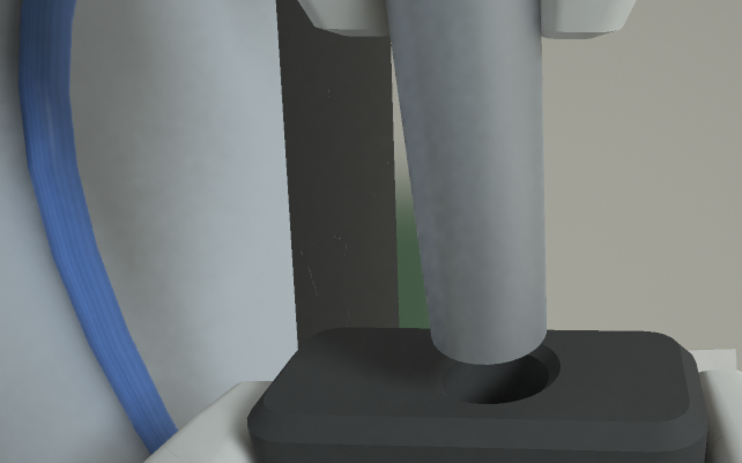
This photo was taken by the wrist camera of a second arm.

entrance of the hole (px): [495, 367]
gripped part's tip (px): [489, 329]
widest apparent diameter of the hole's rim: 108 px
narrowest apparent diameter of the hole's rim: 55 px
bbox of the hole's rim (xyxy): [441, 341, 548, 396]
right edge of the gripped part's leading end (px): [546, 324]
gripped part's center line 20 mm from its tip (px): [475, 150]
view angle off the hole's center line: 59°
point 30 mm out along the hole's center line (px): [476, 104]
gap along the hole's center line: 7 mm
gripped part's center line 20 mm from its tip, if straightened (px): [475, 142]
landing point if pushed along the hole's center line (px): [493, 385]

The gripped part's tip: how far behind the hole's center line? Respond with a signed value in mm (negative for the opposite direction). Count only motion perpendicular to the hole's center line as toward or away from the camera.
-4

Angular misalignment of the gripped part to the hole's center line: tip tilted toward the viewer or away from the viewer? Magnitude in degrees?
7° away

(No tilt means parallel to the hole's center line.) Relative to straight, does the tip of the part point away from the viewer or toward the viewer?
away
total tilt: 7°
